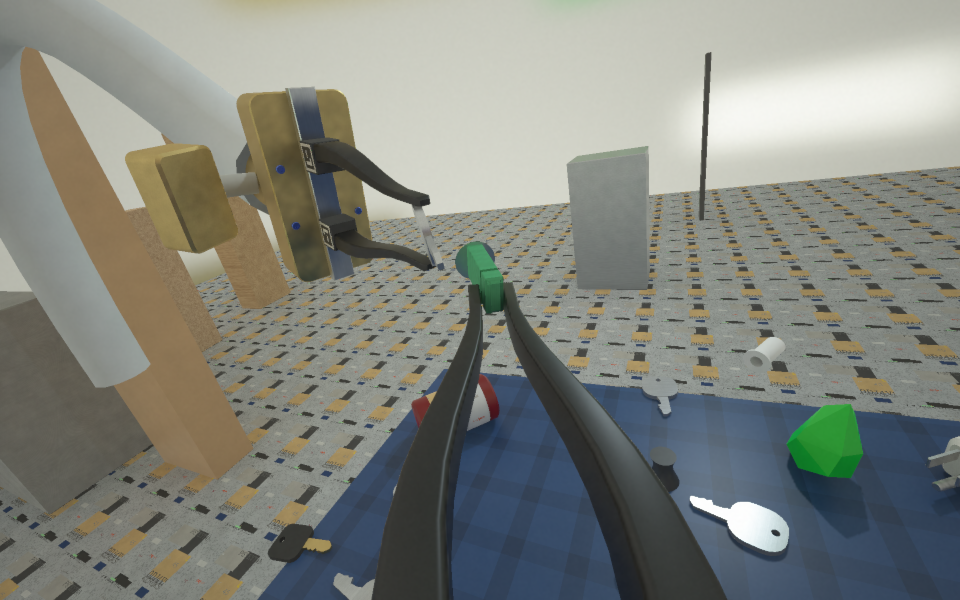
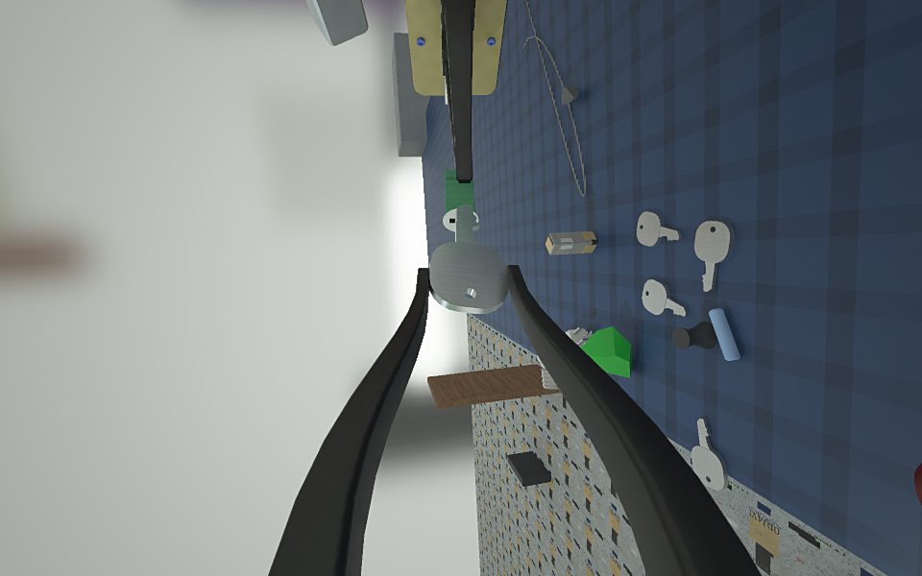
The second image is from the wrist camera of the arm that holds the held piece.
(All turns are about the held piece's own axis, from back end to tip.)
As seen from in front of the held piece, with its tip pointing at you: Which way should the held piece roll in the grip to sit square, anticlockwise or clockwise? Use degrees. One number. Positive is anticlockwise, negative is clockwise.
-11
